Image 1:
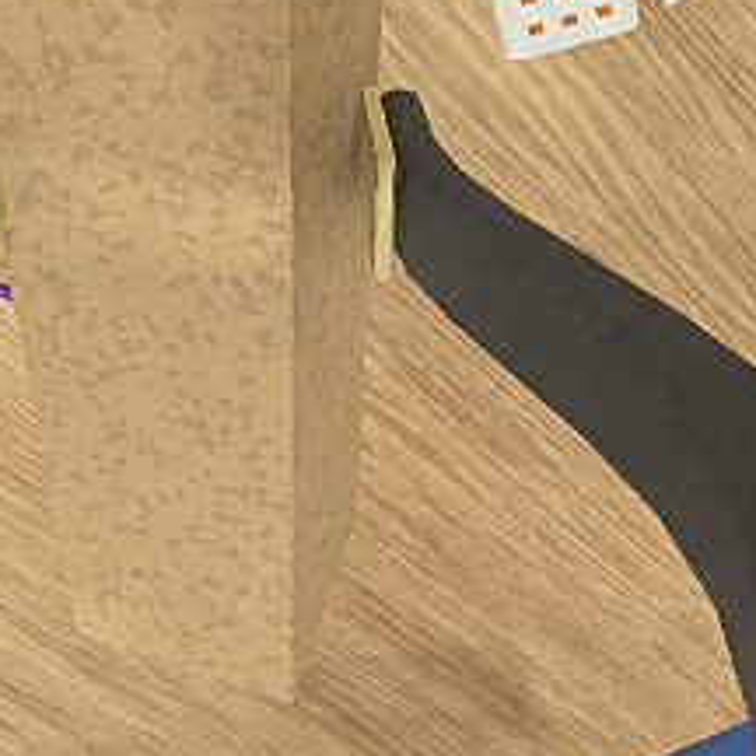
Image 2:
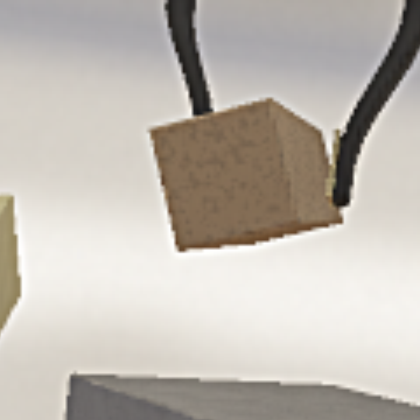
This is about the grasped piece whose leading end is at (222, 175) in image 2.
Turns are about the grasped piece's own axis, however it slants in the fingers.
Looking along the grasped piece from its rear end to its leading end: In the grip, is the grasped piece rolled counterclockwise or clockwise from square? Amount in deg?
19 degrees clockwise
